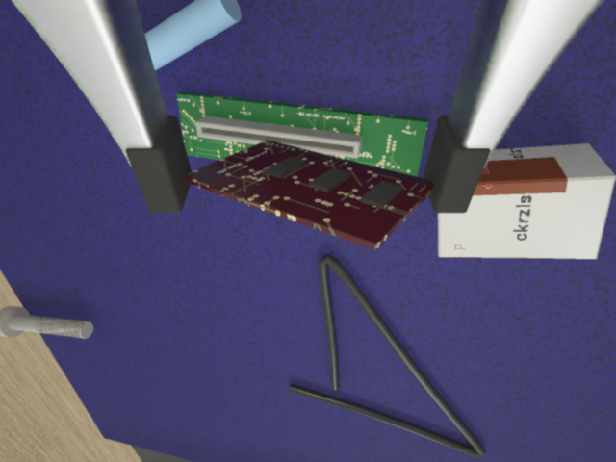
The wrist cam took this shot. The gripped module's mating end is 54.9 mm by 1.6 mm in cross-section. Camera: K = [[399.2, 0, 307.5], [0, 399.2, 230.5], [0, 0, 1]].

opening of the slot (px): [273, 139]
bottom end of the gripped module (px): [342, 160]
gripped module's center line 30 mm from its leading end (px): [277, 200]
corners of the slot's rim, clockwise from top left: [201, 127], [352, 147], [351, 152], [202, 133]
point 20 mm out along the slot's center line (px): [252, 162]
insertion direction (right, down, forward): [0.26, -0.53, 0.80]
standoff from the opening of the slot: 19.7 mm
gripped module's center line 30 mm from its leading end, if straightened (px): [317, 213]
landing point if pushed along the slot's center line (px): [354, 136]

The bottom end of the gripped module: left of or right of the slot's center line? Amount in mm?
right, 27.8 mm

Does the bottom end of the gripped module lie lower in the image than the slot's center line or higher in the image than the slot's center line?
higher

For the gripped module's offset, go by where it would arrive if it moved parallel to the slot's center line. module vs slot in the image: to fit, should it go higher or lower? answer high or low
low

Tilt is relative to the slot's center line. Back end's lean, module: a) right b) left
b

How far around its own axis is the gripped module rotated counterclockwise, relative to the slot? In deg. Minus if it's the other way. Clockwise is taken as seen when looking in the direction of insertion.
2

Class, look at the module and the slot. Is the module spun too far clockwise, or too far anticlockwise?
anticlockwise

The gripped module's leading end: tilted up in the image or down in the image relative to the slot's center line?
down

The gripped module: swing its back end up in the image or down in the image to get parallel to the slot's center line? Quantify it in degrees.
down, 2 degrees
